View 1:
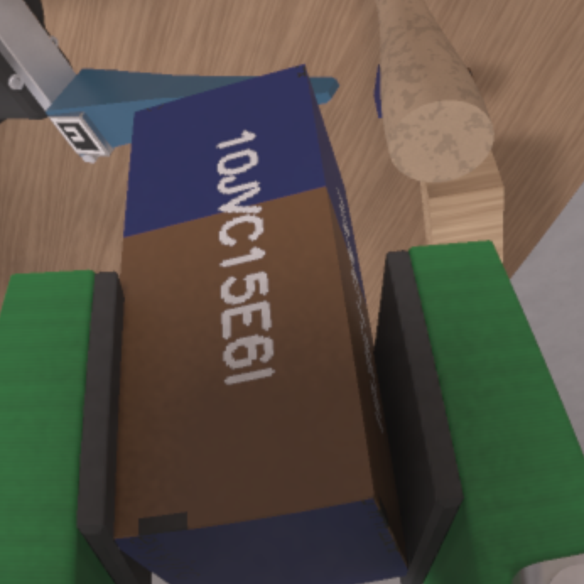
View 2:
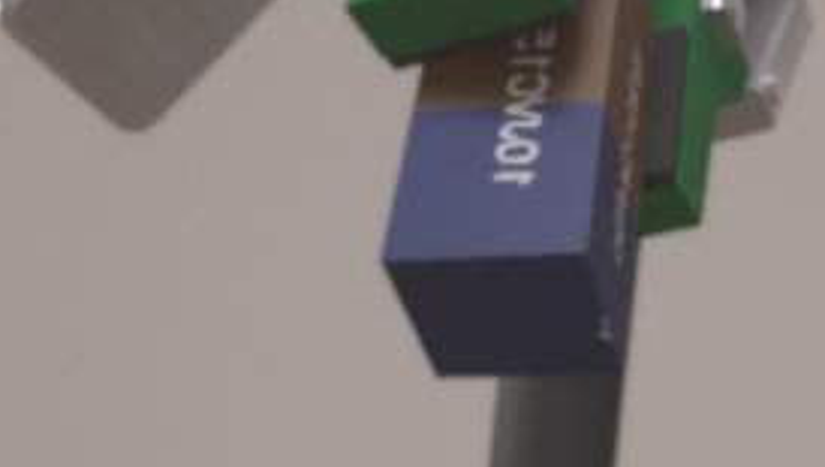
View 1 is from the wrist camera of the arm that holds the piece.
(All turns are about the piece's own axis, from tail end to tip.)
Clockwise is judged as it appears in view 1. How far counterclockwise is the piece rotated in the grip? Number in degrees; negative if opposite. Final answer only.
+15
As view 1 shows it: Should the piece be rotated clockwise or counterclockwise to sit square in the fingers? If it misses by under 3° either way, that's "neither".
Clockwise
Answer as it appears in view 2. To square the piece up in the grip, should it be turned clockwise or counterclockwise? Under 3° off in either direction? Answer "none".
Counterclockwise
